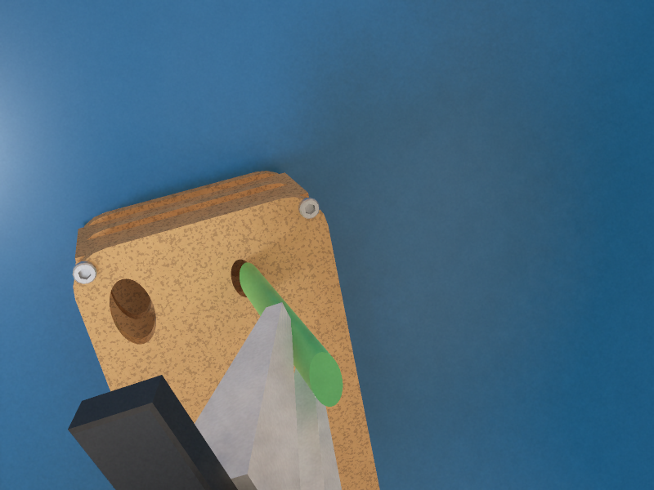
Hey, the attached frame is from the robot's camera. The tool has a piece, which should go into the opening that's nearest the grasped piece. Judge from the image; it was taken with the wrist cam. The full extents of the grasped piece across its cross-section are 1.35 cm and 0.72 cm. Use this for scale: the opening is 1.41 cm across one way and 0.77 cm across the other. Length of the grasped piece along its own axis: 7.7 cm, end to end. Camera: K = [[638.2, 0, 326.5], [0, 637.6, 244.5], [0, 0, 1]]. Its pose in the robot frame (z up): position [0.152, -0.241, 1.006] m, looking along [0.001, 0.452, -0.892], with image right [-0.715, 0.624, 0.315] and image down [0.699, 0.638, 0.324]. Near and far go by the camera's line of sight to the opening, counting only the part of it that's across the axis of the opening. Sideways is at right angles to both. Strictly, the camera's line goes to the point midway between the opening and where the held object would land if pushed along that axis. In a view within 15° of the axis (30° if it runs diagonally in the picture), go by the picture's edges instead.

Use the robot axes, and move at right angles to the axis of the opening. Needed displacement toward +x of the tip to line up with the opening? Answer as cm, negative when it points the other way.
0.2
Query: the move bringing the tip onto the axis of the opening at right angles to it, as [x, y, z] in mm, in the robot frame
[1.5, -1.2, 0.0]
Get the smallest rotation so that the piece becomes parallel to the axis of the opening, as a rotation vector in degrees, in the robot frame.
[-4, 4, 0]
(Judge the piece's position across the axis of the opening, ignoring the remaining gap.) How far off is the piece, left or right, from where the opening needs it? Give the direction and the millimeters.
2 mm right
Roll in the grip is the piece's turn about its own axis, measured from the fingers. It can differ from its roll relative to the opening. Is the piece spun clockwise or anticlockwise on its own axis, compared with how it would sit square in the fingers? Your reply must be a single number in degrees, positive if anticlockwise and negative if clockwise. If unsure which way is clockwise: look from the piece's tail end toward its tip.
-11
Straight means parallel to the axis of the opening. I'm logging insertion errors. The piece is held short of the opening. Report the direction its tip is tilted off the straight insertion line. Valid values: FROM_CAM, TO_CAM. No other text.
FROM_CAM
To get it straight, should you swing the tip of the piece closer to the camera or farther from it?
closer
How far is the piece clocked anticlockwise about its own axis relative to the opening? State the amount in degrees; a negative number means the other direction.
1
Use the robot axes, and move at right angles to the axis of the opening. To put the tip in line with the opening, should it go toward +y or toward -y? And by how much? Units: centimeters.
-y, 0.1 cm
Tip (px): (251, 281)
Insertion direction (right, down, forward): [-0.32, -0.32, 0.89]
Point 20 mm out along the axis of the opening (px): (256, 302)
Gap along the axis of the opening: 0.4 cm
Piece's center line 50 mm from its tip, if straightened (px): (291, 353)
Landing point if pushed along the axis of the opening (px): (248, 277)
